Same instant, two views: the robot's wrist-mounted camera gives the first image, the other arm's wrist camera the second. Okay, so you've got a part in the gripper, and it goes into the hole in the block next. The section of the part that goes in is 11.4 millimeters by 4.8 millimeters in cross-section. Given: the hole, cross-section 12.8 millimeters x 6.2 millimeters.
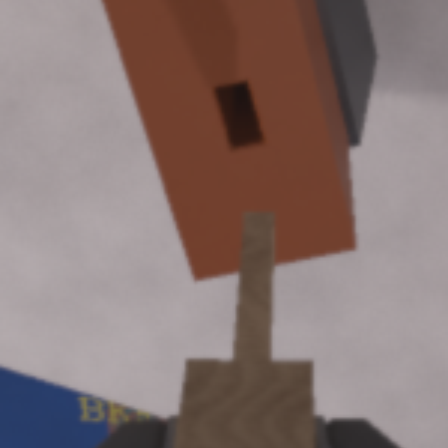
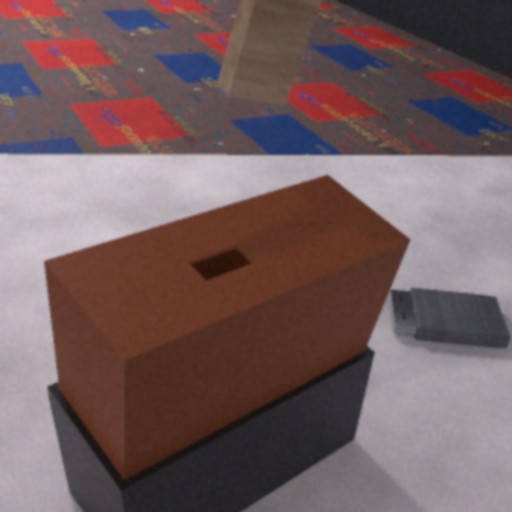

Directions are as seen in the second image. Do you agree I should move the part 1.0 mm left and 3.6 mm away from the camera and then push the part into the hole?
Not yet. Swing the part's rear end 9° left and 6° toward the camera, pivoting on its leading end. Turn it 14° counterclockwise, as seen from its rear end. Then make that move, and push it straight in.
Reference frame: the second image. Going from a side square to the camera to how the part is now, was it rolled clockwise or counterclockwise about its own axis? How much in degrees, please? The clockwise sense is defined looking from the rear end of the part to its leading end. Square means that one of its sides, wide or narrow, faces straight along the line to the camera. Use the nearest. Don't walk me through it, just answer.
Counterclockwise, 31°
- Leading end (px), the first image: [259, 245]
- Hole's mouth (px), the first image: [239, 116]
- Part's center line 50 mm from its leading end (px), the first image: [250, 399]
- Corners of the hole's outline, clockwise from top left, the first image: [214, 89], [247, 81], [264, 142], [231, 149]
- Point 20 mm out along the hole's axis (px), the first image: [238, 174]
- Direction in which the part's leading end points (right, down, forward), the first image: [0.02, -0.43, 0.90]
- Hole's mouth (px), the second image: [221, 262]
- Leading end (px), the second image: [252, 94]
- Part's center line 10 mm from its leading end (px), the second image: [270, 34]
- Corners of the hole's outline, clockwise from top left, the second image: [190, 262], [236, 246], [252, 262], [206, 279]
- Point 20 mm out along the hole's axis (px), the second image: [233, 184]
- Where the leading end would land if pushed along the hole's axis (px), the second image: [224, 273]
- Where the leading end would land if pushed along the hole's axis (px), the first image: [260, 120]
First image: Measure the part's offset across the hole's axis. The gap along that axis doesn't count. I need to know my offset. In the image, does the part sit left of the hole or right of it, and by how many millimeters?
Right of it, 3.7 mm
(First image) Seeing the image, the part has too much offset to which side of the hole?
The right
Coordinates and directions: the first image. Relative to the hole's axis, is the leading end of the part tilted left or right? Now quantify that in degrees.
Right, 1°
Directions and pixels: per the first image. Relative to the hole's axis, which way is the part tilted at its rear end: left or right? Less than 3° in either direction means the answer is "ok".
ok
